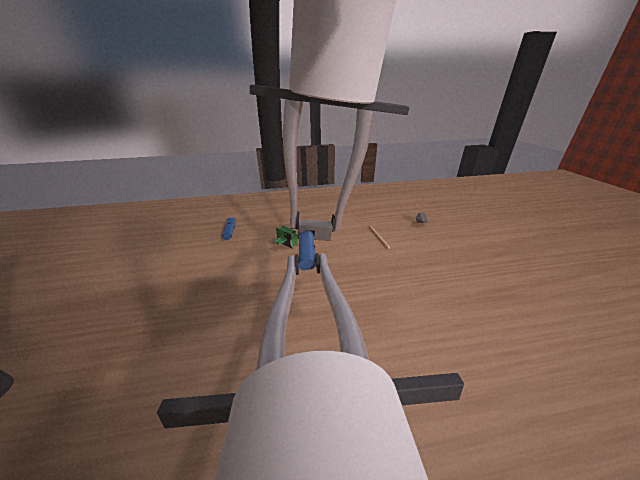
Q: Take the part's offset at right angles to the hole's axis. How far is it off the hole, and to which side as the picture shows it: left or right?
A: 3.9 mm to the left
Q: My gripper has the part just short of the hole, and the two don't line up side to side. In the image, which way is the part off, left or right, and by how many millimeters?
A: Left, 3.9 mm
